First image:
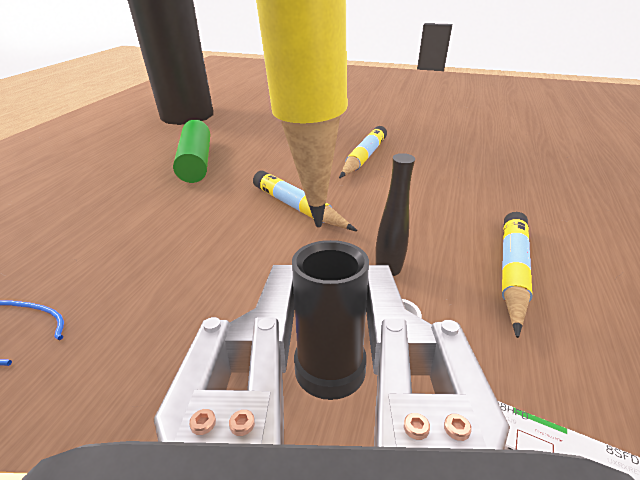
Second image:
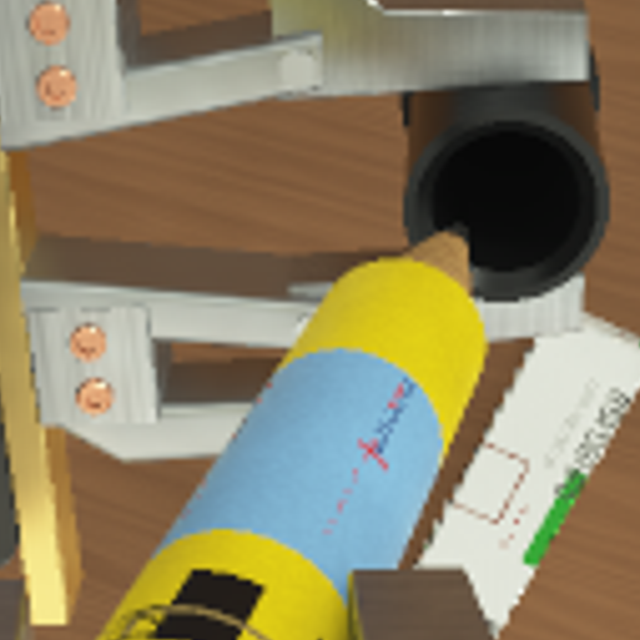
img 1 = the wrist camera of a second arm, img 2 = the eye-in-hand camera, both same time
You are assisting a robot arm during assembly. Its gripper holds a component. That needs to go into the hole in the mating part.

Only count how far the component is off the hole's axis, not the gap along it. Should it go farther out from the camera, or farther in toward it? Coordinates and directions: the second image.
Farther out from the camera, 3 mm.
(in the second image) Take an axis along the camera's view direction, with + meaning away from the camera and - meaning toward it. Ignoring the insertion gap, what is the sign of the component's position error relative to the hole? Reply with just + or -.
-
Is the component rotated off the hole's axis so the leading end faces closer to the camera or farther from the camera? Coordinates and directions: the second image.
Farther
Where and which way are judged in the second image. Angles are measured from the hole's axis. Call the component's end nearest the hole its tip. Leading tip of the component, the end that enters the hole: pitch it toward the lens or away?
Toward the lens
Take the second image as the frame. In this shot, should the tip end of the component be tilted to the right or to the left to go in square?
It should be tilted to the left.
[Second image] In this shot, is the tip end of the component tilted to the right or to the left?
It's tilted to the right.
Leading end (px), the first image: (318, 225)
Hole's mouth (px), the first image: (330, 260)
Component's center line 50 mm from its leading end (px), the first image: (303, 30)
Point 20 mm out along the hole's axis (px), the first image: (330, 203)
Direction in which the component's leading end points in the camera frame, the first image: [0.06, 0.76, 0.65]
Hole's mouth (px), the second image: (505, 208)
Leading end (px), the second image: (459, 230)
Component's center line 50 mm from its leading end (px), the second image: (365, 403)
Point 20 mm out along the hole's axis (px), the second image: (508, 269)
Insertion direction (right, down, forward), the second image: [0.15, -0.49, 0.86]
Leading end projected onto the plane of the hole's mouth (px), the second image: (459, 184)
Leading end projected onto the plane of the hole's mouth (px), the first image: (319, 269)
